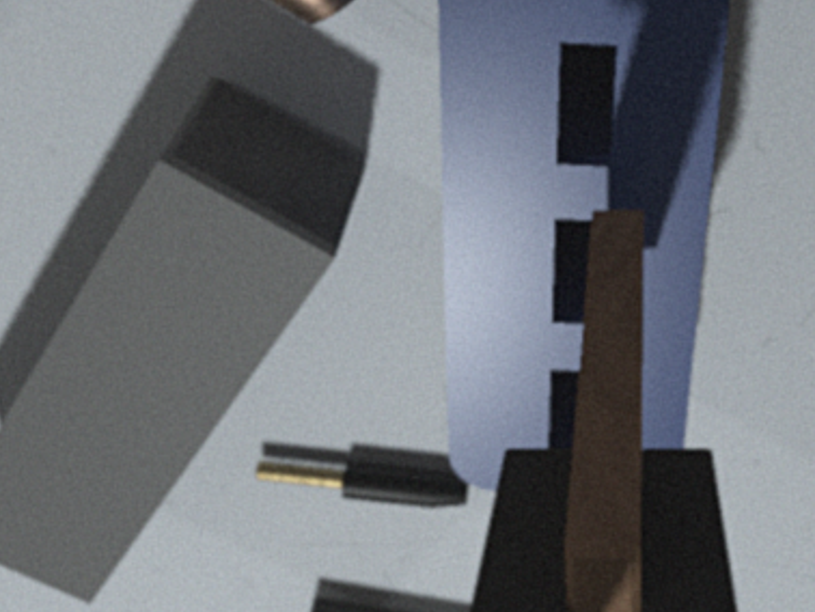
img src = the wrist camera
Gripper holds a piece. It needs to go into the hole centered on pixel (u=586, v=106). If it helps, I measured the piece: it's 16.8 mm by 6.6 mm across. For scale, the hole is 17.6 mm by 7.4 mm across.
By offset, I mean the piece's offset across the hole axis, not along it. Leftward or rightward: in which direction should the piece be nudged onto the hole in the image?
Leftward
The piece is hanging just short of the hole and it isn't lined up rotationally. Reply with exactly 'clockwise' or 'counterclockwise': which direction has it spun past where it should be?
counterclockwise
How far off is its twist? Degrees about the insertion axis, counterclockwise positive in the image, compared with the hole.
+4
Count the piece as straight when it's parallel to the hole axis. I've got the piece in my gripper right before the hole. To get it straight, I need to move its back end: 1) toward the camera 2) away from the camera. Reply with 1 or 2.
2
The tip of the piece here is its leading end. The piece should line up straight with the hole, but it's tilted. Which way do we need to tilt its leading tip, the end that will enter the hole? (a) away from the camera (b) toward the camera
b
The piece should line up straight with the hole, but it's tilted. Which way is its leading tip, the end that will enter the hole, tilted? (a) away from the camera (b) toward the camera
a
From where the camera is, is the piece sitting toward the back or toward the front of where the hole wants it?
back
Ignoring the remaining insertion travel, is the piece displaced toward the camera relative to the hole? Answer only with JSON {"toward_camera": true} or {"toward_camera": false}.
{"toward_camera": false}
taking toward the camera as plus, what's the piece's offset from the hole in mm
-19 mm
